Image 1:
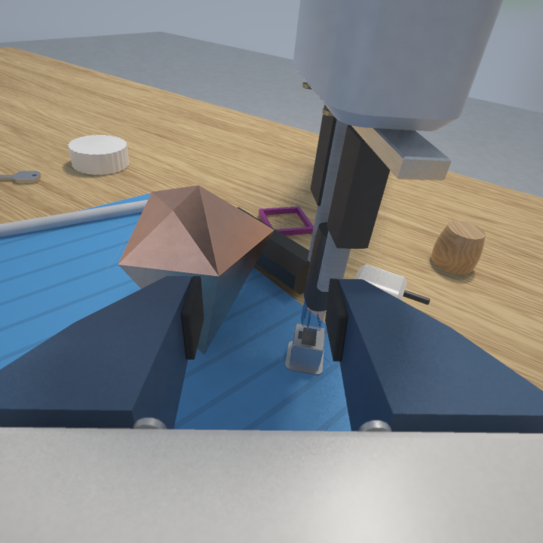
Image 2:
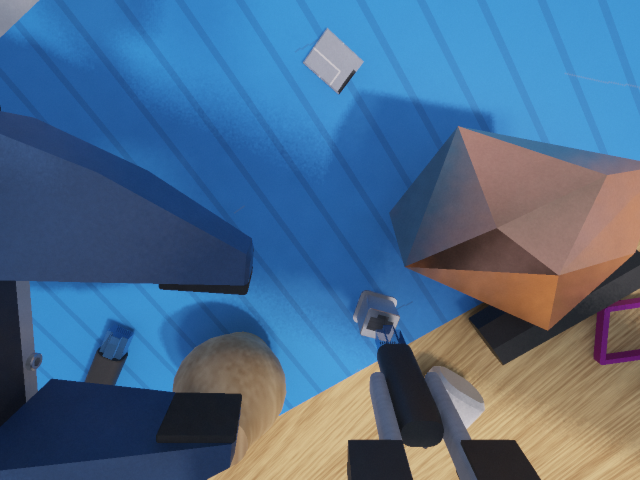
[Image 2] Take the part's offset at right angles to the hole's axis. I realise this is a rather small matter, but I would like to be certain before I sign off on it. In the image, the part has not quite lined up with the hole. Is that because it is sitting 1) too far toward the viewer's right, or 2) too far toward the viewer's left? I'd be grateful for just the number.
1
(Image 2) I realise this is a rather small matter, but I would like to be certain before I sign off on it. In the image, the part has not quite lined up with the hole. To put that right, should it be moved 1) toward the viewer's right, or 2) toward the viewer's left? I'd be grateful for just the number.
2
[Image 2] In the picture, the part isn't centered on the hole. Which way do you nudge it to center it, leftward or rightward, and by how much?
Leftward, 2.0 mm
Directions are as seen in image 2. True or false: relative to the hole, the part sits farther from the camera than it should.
True
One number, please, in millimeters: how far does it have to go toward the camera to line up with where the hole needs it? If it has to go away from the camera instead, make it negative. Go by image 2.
+1.4 mm
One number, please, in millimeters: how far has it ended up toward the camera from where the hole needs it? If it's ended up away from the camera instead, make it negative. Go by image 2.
-1.4 mm
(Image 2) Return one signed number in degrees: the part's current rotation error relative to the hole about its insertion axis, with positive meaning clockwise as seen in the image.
-16.3
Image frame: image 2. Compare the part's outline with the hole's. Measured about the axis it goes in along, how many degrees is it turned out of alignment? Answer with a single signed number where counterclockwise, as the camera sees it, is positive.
+16.3 degrees
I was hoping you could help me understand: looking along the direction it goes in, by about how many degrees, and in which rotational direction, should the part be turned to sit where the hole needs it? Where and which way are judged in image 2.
16.3° clockwise
